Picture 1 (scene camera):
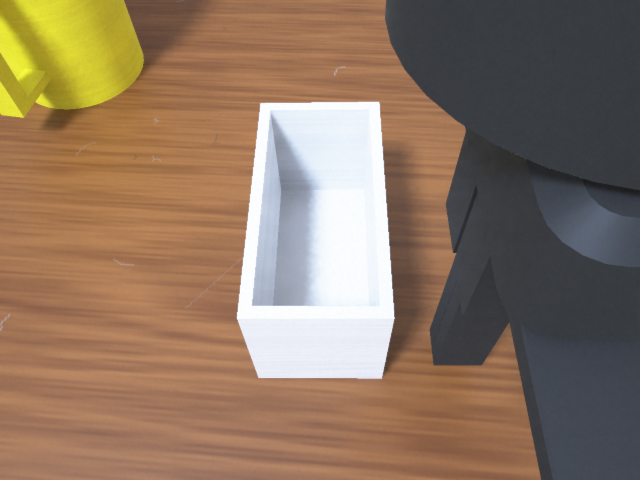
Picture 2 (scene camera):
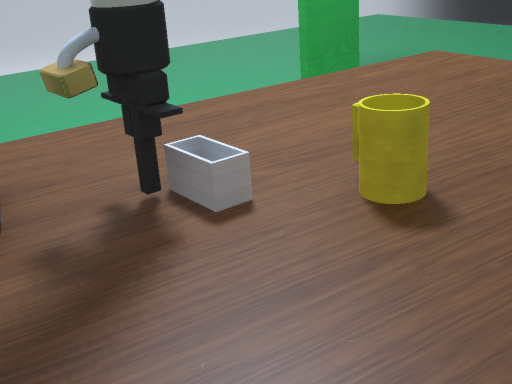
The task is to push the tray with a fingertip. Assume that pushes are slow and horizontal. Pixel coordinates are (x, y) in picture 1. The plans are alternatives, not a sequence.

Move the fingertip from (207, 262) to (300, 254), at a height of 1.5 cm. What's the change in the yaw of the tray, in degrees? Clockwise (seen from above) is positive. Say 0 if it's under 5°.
0

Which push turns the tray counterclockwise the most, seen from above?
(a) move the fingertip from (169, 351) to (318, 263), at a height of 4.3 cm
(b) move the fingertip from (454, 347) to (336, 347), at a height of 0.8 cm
(a)

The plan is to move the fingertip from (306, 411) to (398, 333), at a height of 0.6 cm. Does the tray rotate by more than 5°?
Yes.

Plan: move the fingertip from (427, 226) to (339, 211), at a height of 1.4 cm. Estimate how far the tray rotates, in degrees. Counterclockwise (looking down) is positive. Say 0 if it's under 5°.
24

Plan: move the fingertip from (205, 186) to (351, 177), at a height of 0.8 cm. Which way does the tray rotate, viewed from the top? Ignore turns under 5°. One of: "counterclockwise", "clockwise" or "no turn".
clockwise

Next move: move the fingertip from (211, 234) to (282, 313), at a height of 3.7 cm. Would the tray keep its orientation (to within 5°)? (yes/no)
no

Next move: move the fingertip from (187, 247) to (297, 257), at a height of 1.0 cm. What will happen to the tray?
It slides along with almost no turn.

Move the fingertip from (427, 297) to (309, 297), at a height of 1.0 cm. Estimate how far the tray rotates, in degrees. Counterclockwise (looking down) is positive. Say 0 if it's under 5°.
-31

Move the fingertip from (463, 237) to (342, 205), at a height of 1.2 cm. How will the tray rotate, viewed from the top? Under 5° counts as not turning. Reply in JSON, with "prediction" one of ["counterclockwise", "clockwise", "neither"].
{"prediction": "counterclockwise"}
